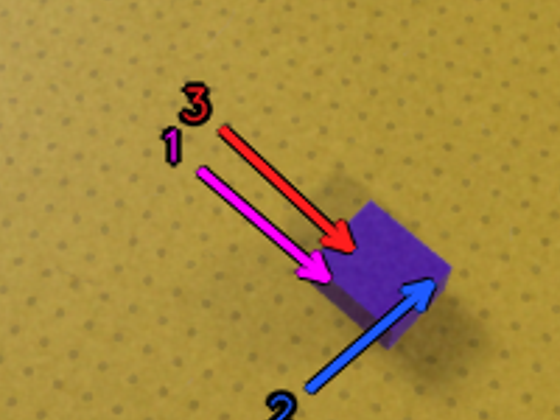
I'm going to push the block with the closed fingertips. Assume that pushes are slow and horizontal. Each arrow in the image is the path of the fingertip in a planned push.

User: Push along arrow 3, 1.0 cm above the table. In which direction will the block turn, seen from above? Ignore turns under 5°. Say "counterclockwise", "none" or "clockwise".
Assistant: none
